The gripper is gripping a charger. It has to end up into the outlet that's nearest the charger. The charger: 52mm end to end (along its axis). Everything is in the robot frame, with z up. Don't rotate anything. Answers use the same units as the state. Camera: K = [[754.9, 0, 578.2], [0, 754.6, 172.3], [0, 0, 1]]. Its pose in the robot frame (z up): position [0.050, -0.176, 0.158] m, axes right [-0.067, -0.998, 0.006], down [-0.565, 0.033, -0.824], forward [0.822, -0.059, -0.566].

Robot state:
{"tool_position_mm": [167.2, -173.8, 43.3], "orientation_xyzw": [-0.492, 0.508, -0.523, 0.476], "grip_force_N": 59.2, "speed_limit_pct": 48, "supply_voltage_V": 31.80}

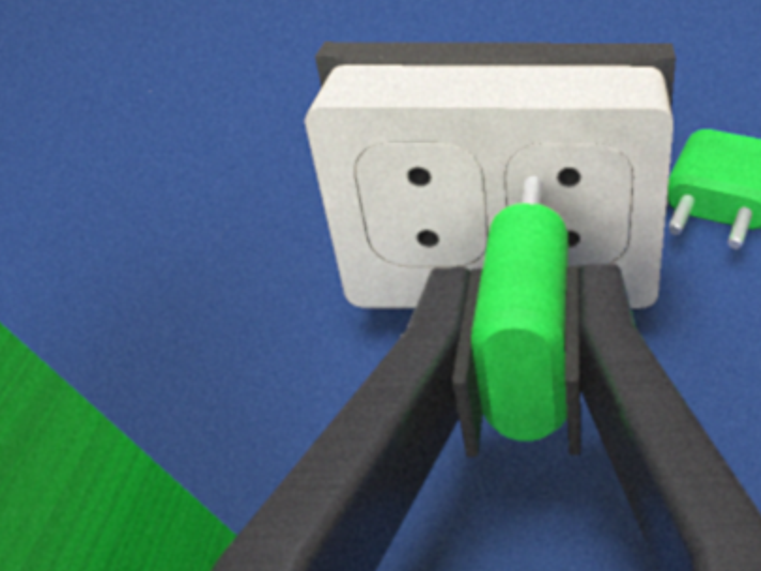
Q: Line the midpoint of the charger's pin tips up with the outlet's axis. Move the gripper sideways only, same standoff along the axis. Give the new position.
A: [166.7, -181.8, 43.7]

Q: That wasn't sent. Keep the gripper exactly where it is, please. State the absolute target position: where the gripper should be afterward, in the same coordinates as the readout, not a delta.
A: [167.2, -173.8, 43.3]
